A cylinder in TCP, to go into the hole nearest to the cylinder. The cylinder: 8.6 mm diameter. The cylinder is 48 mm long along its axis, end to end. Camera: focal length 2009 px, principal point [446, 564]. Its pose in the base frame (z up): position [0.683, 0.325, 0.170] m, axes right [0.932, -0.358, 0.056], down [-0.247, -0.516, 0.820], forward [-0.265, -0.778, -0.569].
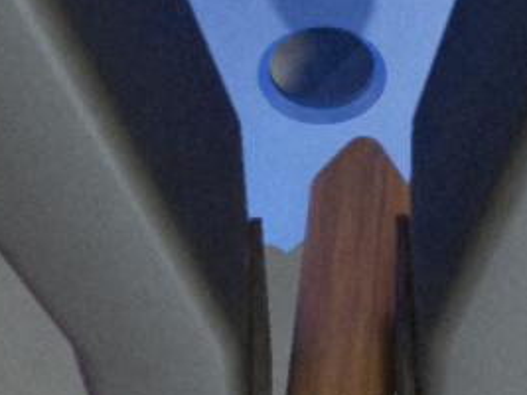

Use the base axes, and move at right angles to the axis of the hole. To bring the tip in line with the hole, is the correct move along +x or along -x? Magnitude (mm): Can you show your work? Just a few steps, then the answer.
Move right ≈ -3.4 mm, along [0.93, -0.37, 0.00]
Move farther from the camera ≈ -1.6 mm, along [-0.37, -0.93, 0.00]
x: -3.4 × 0.93 + -1.6 × -0.37 = -2.6 mm
Answer: 2.6 mm -x
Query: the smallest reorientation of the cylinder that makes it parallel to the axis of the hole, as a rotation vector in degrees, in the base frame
[0, 7, 0]
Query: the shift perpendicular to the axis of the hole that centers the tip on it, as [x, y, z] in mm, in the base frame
[-2.6, 2.8, 0.0]
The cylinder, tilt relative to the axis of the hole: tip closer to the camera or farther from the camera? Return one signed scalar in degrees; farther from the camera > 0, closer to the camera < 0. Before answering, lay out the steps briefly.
Tip at [364, 149]
20 mm back along its center line: [346, 332]
If it were straight, that would be at [373, 325]
The difference has a component of 8.0 px farther from the camera
At about 8.34 px/mm, that's 8.0 / 8.34 = 1.0 mm
Its tail end leans asin(1.0 / 20) = 3° that way, so its tip points closer to the camera
Answer: -3
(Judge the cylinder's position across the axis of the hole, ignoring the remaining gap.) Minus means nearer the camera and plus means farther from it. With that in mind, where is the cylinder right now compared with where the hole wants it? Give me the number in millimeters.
+1.6 mm
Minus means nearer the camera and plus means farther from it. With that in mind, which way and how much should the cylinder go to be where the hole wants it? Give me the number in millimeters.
-1.6 mm
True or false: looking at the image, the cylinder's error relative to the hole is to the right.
True
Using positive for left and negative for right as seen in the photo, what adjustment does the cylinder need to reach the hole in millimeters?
+3.4 mm
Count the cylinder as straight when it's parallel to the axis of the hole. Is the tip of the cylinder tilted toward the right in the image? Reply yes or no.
yes
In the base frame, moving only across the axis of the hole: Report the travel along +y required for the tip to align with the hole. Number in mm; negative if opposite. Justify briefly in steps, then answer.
Move right ≈ -3.4 mm, along [0.93, -0.37, 0.00]
Move farther from the camera ≈ -1.6 mm, along [-0.37, -0.93, 0.00]
y: -3.4 × -0.37 + -1.6 × -0.93 = 2.7 mm
Answer: +2.7
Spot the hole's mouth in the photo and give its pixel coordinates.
[322, 76]
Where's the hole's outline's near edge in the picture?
[320, 34]
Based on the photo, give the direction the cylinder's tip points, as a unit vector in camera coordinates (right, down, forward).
[0.05, -0.85, 0.53]
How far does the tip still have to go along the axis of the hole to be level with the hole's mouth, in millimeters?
7.4 mm
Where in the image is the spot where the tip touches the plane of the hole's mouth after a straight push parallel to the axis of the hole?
[362, 89]
